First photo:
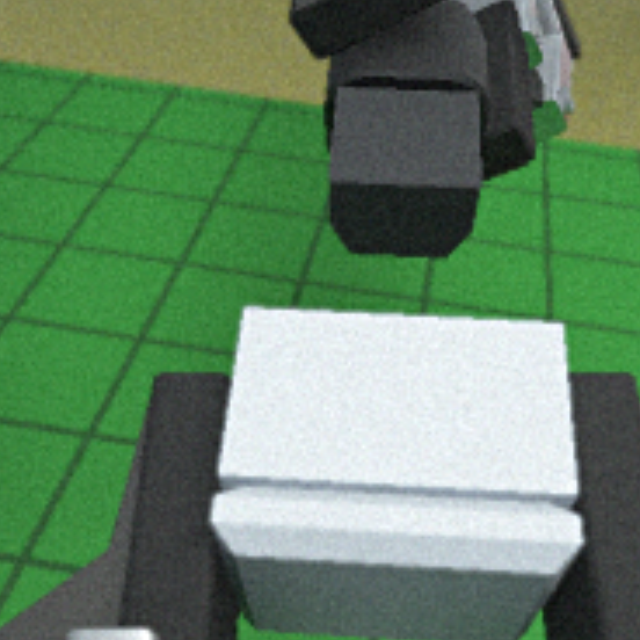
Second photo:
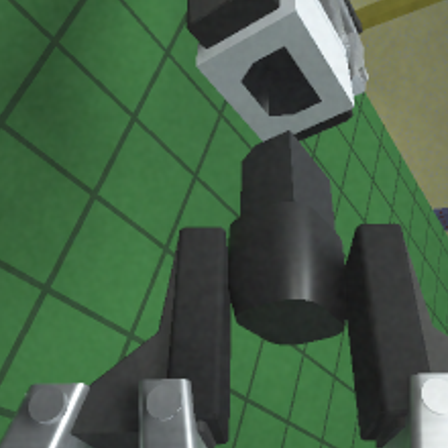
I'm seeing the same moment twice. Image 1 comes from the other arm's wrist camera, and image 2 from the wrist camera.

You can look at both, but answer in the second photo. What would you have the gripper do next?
It's lined up and straight, so guide it straight in.
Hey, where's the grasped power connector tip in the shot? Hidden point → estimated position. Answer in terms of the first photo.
(401, 222)
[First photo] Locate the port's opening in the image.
(395, 387)
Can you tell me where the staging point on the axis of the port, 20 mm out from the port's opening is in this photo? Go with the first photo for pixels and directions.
(400, 246)
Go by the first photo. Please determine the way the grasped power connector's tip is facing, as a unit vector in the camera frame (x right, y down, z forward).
[-0.06, 0.85, -0.52]
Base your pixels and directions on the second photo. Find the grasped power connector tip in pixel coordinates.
(283, 167)
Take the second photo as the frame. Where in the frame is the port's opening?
(279, 87)
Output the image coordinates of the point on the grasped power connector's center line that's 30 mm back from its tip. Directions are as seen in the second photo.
(290, 299)
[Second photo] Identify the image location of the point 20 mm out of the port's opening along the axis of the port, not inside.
(282, 153)
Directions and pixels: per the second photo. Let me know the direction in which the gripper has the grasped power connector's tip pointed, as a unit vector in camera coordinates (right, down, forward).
[-0.02, -0.85, 0.53]
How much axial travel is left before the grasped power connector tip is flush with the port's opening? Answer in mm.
24 mm
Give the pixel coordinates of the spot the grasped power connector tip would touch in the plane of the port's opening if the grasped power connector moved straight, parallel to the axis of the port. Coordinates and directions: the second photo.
(279, 87)
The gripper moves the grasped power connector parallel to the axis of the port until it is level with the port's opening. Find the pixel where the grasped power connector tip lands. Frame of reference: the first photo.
(395, 387)
